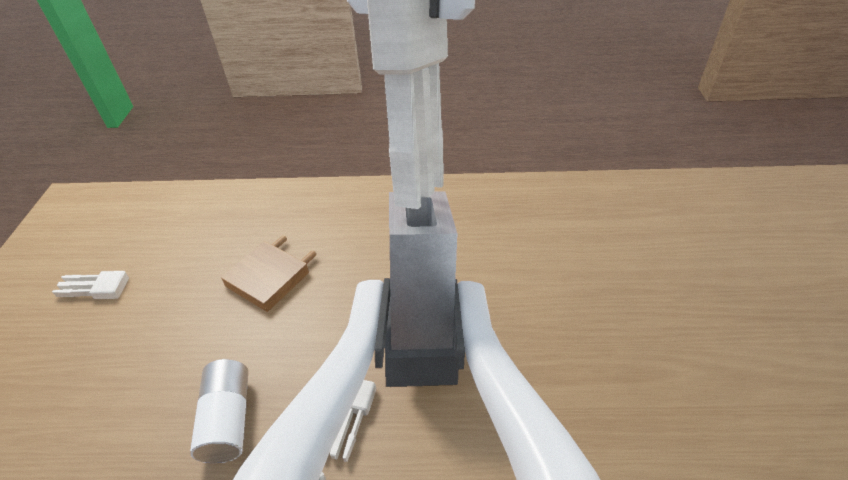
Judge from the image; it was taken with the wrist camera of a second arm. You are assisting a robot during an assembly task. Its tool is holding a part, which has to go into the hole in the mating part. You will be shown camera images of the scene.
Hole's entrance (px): (420, 210)
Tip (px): (420, 195)
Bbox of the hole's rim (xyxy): [404, 196, 437, 226]
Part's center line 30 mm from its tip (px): (412, 56)
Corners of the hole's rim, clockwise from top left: (404, 197), (431, 196), (437, 226), (407, 226)
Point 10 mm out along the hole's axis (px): (420, 168)
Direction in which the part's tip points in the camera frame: [0.05, 0.90, 0.44]
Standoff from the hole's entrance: 3.0 mm
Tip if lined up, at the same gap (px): (420, 198)
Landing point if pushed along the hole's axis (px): (420, 207)
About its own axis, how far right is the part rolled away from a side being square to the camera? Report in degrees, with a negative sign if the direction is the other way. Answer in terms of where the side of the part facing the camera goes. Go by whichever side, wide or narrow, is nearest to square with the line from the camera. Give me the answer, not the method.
-25
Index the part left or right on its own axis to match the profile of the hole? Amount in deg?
Right, 27 deg
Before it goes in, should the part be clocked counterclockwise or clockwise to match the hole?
counterclockwise
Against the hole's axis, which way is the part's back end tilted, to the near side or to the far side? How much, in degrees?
Near side, 1 deg
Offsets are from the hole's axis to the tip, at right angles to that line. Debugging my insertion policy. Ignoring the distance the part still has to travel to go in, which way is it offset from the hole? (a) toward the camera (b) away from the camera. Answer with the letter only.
b
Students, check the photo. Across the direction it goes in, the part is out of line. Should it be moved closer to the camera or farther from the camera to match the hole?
Closer
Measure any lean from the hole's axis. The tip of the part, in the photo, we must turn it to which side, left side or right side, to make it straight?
left
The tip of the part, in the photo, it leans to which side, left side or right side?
right
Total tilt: 4 deg
